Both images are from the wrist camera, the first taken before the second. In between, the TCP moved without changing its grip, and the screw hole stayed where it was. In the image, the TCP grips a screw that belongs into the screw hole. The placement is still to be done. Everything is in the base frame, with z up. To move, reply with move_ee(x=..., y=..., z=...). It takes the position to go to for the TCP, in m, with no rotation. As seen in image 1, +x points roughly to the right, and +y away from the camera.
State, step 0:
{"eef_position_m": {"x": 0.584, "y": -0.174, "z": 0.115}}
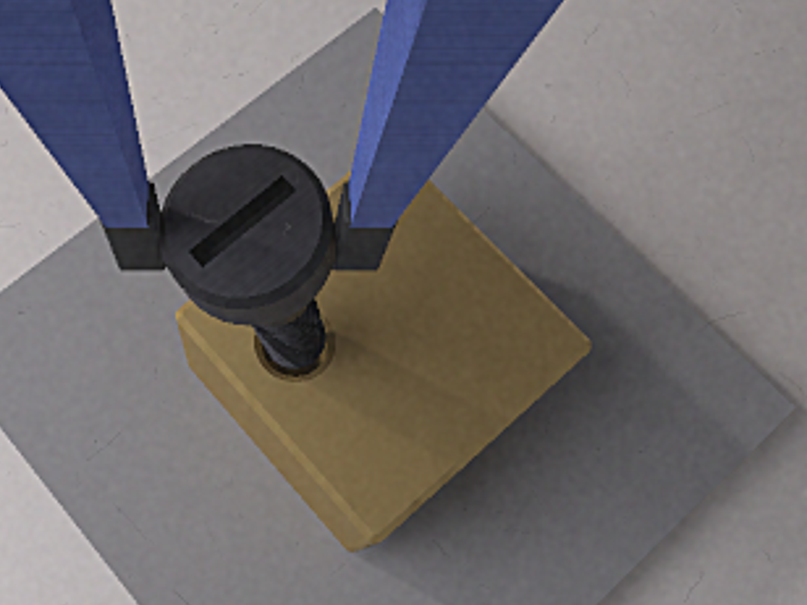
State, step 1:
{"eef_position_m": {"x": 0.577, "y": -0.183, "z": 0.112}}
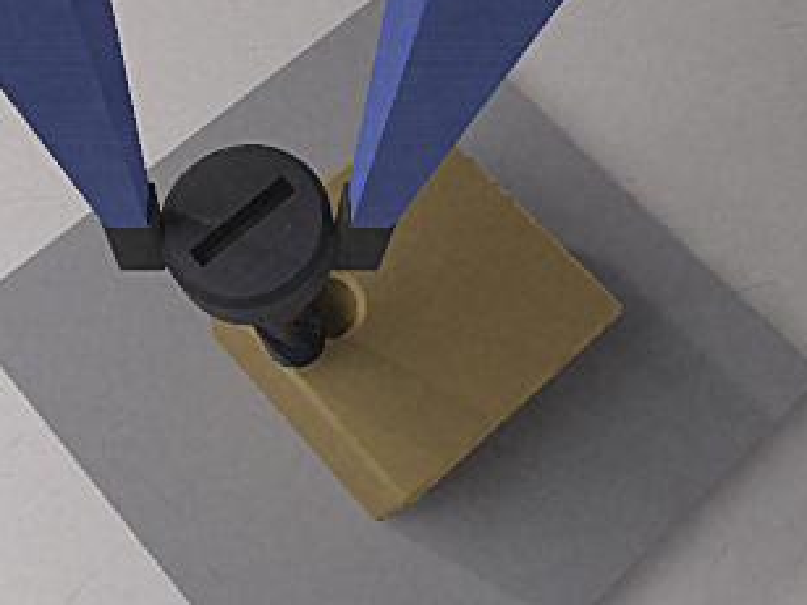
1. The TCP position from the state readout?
{"x": 0.577, "y": -0.183, "z": 0.112}
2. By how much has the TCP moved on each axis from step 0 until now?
{"x": -0.007, "y": -0.009, "z": -0.003}
